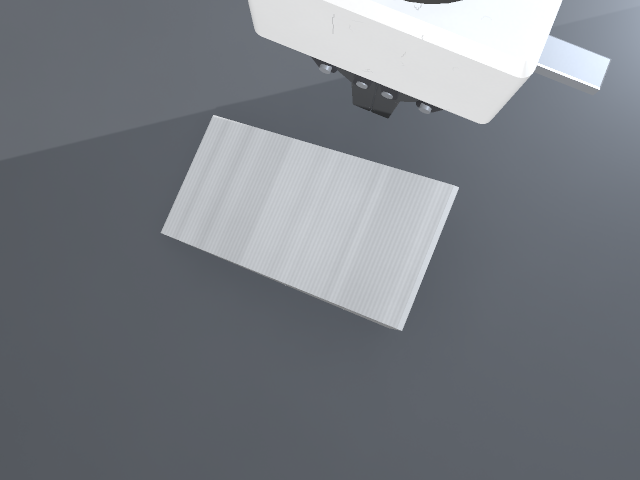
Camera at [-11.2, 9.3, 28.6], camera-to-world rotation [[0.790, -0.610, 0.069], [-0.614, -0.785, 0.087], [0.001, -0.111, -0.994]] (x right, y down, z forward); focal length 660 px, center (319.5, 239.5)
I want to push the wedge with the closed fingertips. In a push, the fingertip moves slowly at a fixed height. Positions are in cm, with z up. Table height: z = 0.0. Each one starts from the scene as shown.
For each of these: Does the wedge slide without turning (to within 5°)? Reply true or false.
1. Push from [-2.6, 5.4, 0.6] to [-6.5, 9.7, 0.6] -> true
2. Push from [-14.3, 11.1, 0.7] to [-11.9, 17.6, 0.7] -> false
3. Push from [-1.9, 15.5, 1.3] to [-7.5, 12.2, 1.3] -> true
